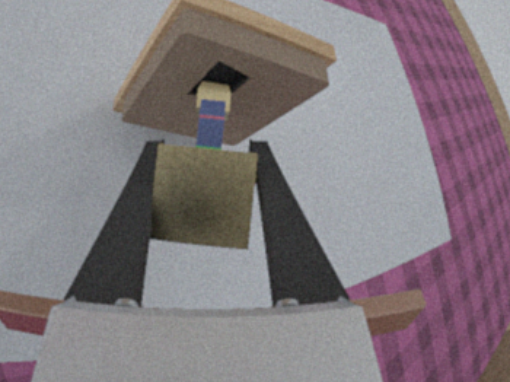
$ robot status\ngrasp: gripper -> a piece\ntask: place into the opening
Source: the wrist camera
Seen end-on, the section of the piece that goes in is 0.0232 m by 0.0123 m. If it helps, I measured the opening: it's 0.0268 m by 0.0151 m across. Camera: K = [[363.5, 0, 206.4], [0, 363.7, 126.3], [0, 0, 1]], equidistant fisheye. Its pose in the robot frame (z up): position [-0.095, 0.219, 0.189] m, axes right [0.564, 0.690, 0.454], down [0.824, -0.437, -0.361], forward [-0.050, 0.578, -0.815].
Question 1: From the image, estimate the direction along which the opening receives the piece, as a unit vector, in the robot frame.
[-0.76, 0.65, 0.00]
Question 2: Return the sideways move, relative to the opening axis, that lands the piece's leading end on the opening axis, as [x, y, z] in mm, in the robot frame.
[1.4, 1.6, 0.0]
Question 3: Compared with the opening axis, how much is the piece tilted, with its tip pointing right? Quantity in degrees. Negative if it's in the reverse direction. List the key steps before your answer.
Tip at [215, 89]
50 mm back along its center line: [202, 214]
If it were straight, that would be at [213, 213]
The difference has a component of 11.5 px left
At about 2.7 px/mm, that's 11.5 / 2.7 = 4.3 mm
Its rear end leans asin(4.3 / 50) = 5° that way, so its tip points right
Final answer: 5
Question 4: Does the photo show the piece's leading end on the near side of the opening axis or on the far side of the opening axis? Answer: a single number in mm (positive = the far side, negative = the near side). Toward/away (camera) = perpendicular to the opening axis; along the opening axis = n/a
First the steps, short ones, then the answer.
Tip at [215, 89], opening at [219, 84]
Gap along the axis ≈ 3.3 mm
Pushed straight in, it lands at [215, 82]
Its miss has a component of 1.3 px to the near side
Scale that way ≈ 1.27 px/mm
Offset = 1.3 / 1.27 = 1.0 mm
Final answer: -1.0
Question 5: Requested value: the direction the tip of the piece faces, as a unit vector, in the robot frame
[-0.76, 0.60, 0.25]
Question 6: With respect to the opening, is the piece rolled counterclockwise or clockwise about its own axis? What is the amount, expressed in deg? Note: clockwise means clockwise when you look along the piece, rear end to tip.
27° counterclockwise
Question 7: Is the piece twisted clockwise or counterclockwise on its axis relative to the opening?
Counterclockwise
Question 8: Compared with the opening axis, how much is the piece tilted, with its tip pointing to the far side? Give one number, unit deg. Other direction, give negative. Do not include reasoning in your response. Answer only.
-14
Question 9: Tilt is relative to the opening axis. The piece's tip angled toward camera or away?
toward
